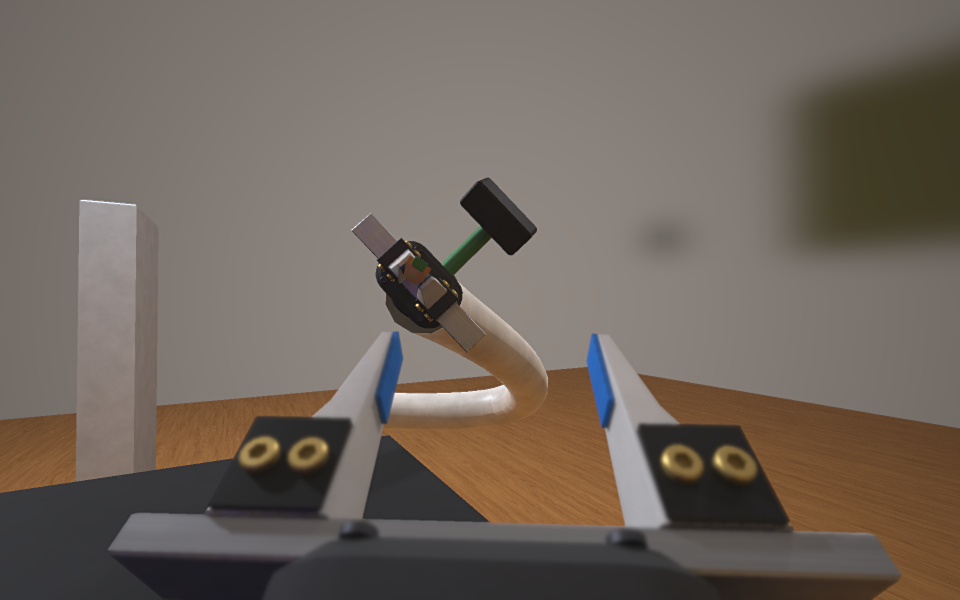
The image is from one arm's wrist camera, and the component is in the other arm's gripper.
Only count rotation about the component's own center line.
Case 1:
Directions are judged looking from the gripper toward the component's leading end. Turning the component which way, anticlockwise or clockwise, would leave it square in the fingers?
anticlockwise

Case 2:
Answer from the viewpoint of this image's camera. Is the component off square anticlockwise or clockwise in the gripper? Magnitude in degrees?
anticlockwise, 16°

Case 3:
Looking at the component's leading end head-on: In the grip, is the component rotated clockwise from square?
no
